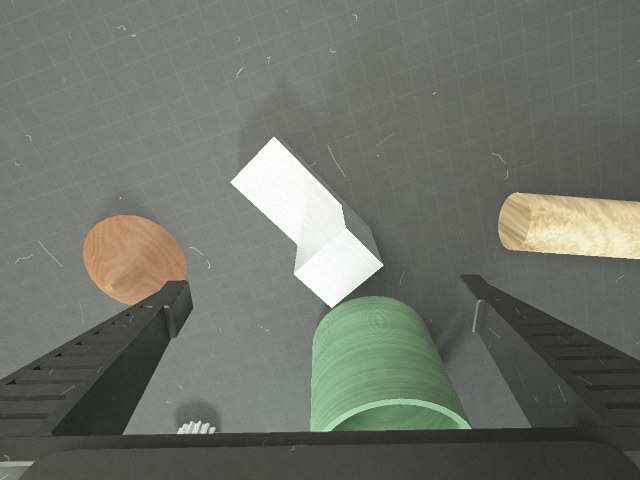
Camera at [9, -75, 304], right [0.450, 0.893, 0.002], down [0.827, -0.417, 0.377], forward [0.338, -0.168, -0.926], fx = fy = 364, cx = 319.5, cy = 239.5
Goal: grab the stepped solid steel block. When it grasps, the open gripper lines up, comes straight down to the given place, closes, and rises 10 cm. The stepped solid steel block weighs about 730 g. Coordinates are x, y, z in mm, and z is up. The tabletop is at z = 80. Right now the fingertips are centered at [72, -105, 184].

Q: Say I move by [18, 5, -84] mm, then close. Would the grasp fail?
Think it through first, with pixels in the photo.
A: Open fingertips: [260, 242] and [425, 239]
Their height above the table: 20 mm
Way in: clear.
The fingers overlap it by 36 mm from their tips.
Width at the pads: 45 mm
Once gripped, the pads press on it head-on.
Weight: about 730 g
Center of mass: [317, 226], 14 mm horizontally from the middle of where it's gripped
The pads can hold that.
Answer: No
